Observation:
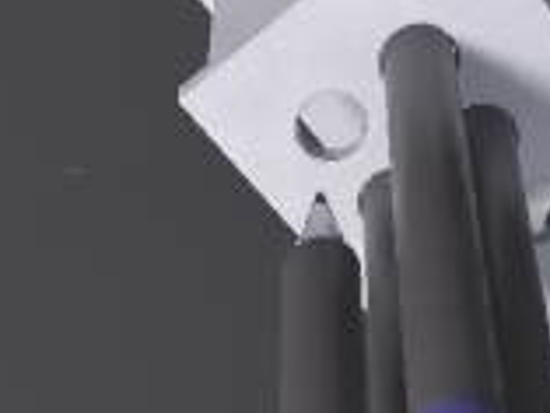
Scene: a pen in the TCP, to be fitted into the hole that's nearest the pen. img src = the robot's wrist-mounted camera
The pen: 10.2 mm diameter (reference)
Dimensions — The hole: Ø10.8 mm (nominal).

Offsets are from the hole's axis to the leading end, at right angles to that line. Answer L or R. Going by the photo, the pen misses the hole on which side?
L
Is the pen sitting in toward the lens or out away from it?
in
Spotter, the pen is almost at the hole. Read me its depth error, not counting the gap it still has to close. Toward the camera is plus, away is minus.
+1.6 mm
